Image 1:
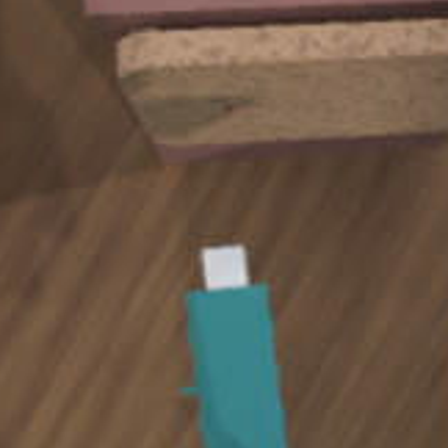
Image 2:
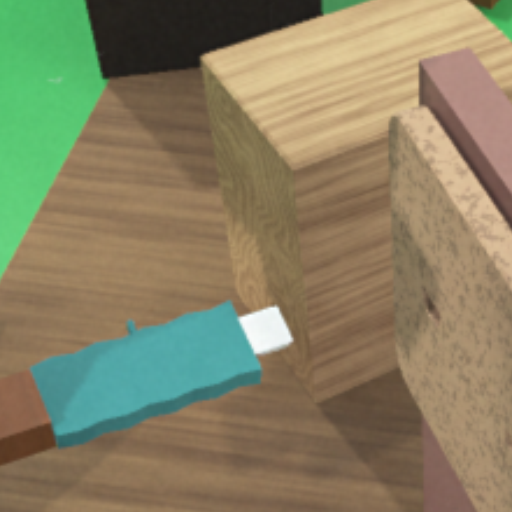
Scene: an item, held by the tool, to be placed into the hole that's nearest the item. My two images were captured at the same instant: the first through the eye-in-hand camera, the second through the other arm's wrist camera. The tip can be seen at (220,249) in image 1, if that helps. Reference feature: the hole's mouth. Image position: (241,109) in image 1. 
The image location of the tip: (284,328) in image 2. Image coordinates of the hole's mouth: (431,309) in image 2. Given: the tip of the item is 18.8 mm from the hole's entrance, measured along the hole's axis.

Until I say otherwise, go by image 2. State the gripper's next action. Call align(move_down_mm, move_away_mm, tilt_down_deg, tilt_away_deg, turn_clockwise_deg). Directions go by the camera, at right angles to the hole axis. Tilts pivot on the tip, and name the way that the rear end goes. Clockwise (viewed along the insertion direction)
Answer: align(3.1, -2.4, -2, 3, -17)
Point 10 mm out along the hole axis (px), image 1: (245,182)
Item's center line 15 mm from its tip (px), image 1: (234,361)
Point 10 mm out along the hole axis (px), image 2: (359,331)
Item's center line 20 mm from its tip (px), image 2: (133,378)
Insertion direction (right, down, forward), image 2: [0.91, -0.30, 0.29]
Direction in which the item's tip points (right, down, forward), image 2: [0.88, -0.33, 0.34]
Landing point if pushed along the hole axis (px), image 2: (419,288)
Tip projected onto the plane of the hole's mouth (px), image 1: (212,109)
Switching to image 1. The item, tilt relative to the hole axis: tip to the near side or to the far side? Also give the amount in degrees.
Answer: 1° to the far side
